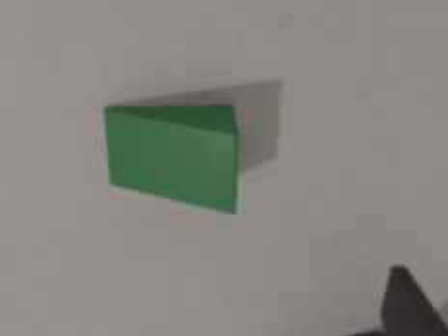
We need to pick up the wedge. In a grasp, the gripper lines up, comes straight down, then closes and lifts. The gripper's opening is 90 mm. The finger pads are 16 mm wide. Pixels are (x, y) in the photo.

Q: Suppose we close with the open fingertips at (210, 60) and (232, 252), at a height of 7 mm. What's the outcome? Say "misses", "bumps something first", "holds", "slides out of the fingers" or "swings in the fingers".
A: holds
